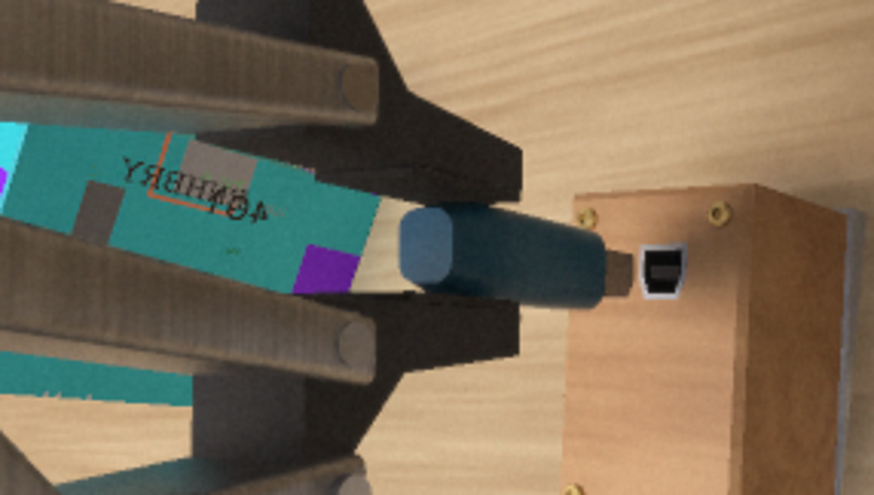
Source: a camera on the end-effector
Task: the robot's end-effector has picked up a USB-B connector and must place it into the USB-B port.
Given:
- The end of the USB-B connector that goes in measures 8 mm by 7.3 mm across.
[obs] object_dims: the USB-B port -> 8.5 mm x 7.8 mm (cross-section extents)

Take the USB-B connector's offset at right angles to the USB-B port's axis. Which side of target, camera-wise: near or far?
Far.
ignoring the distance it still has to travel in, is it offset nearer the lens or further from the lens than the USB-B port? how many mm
further from the lens, 3 mm
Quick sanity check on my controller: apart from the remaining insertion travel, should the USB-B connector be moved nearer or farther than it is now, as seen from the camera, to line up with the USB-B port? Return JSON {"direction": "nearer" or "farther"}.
{"direction": "nearer"}
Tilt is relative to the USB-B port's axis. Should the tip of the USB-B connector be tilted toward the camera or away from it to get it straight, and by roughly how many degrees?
Toward the camera, 11°
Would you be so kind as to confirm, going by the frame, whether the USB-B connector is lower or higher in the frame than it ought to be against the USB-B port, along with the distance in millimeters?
Lower, 2 mm
